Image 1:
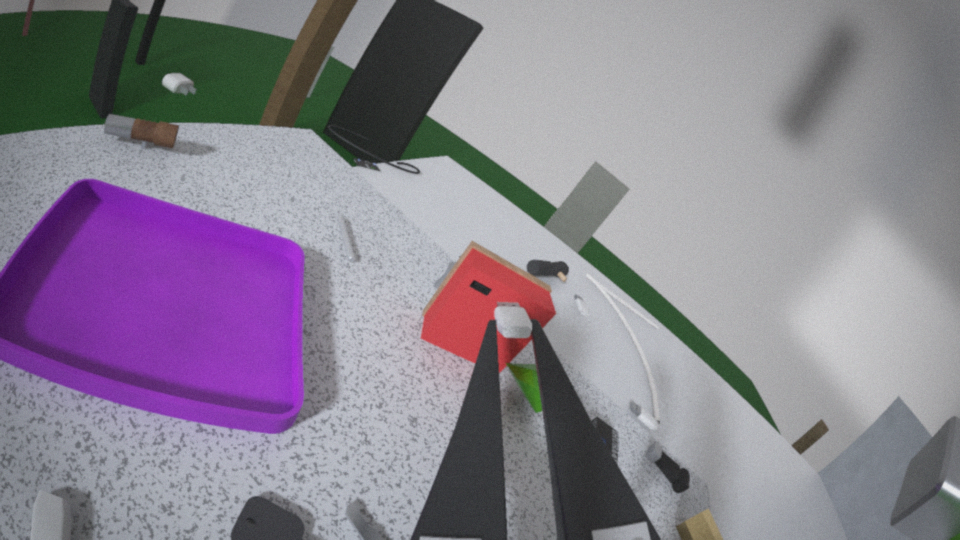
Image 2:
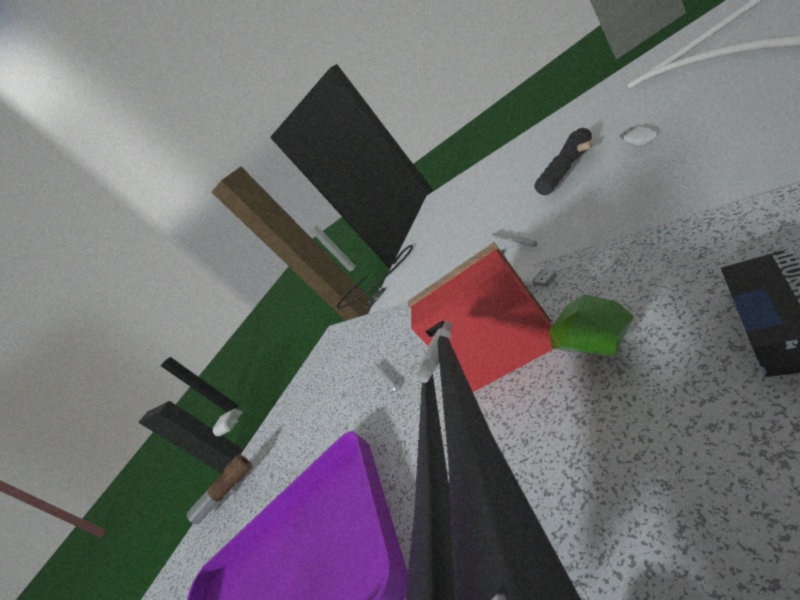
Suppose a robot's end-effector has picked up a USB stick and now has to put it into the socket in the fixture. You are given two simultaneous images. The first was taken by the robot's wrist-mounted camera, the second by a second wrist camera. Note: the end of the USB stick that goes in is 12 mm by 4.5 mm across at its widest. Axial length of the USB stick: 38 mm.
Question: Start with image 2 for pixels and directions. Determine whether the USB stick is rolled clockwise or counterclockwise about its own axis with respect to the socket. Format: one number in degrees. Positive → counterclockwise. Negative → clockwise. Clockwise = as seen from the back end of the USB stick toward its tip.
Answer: 29
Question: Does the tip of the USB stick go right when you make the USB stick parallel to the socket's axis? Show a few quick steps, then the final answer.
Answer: Tip at [444, 330]
30 mm back along its center line: [430, 360]
If it were straight, that would be at [450, 369]
The difference has a component of 18.2 px left
At about 2.23 px/mm, that's 18.2 / 2.23 = 8.2 mm
Its back end leans asin(8.2 / 30) = 16° that way, so its tip points right
Answer: no
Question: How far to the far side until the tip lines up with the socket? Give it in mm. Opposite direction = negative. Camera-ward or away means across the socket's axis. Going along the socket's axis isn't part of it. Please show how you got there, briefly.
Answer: Image 2: tip at [444, 330], socket at [436, 329]
Image 1: tip at [507, 306], socket at [480, 287]
Let g be the gap along the axis, d the offset away from image 2's camera, and s the offset to the right in image 2
s ≈ 4.4 mm
In image 2 it looks 1.2 mm out along the axis: 0.58 g + 0.82 d - 0.01 s = 1.2
In image 1 it looks 14.2 mm across the axis (right is positive): -0.91 d + 0.41 s = 14.2
Solving: g = 21.4 mm, d = -13.6 mm
Answer: 13.6
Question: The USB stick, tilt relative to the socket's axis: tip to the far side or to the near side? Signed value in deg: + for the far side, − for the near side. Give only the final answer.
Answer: 10
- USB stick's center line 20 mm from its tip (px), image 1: [511, 318]
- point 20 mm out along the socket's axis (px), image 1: [481, 307]
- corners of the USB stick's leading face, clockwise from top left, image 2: [445, 319], [453, 324], [443, 341], [436, 337]
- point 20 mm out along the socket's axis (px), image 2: [438, 350]
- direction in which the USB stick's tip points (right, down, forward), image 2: [0.31, -0.38, 0.87]
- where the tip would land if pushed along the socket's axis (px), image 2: [441, 308]
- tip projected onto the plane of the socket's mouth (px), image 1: [504, 284]
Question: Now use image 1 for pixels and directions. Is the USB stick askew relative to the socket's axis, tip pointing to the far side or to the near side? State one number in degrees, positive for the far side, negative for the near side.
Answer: 18
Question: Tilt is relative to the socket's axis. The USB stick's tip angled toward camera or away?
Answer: away
